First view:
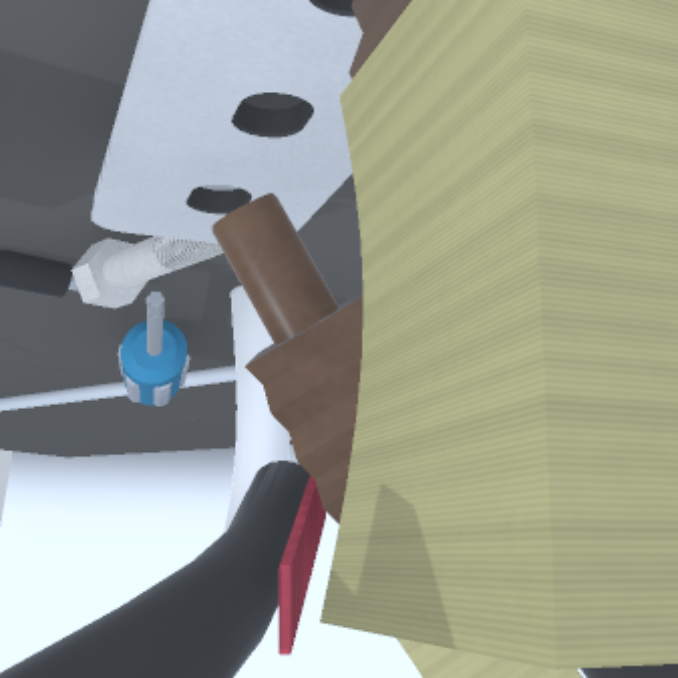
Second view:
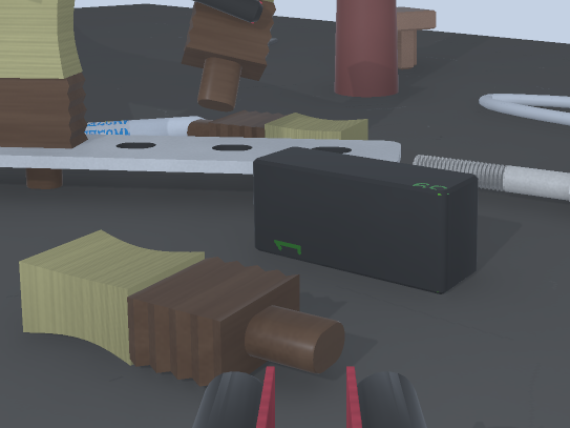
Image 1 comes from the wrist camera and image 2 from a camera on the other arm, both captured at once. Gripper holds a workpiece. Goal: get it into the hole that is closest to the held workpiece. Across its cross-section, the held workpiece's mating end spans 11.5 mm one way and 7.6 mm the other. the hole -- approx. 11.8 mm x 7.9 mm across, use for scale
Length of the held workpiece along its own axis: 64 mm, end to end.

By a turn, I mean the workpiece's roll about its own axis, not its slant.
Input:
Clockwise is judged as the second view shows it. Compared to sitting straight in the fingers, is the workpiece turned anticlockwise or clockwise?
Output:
anticlockwise
